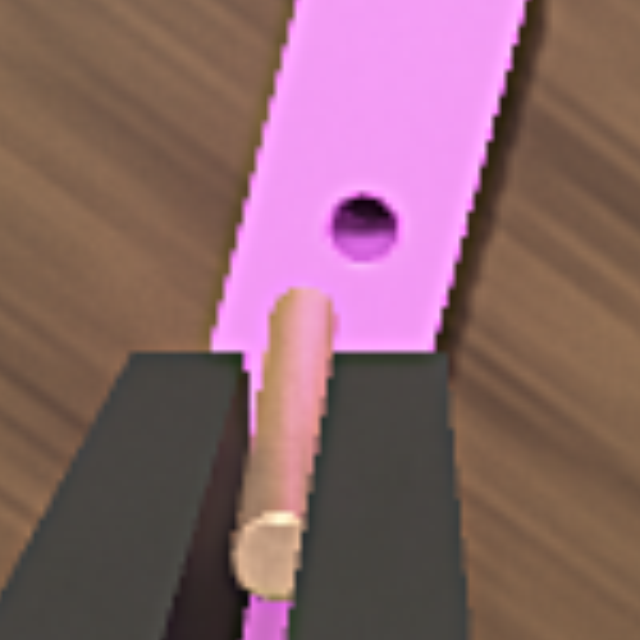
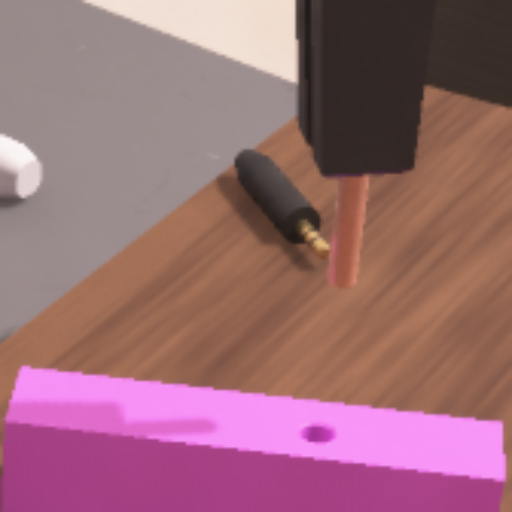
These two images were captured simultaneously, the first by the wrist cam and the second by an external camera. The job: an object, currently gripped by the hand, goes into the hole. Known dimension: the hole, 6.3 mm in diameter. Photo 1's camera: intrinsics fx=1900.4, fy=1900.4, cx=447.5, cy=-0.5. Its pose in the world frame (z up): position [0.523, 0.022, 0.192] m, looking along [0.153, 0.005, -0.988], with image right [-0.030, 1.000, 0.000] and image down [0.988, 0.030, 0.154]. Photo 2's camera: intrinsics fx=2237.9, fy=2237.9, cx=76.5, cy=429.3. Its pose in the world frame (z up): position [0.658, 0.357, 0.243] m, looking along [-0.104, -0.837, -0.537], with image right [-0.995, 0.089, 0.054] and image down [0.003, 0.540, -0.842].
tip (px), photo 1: (304, 317)
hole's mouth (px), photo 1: (363, 231)
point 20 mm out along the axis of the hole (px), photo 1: (353, 298)
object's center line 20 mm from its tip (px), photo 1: (293, 420)
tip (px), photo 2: (341, 281)
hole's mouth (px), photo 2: (317, 432)
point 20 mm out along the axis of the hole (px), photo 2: (329, 338)
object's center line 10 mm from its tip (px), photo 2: (347, 232)
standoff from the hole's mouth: 30 mm
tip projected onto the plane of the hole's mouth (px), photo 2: (322, 422)
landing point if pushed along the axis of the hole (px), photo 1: (328, 212)

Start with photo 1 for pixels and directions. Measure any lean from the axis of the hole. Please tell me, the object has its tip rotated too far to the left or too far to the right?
Too far to the left.

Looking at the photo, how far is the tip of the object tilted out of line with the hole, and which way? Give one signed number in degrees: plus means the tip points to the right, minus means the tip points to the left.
-2°

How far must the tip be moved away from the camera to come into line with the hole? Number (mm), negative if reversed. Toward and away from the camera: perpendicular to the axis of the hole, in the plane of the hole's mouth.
1

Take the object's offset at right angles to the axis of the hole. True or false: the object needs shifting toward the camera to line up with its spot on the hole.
False

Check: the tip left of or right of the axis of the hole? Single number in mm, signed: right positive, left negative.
-3

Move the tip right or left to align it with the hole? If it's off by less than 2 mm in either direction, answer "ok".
right

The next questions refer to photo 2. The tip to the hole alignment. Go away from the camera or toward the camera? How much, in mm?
toward, 4 mm

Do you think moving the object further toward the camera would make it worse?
No
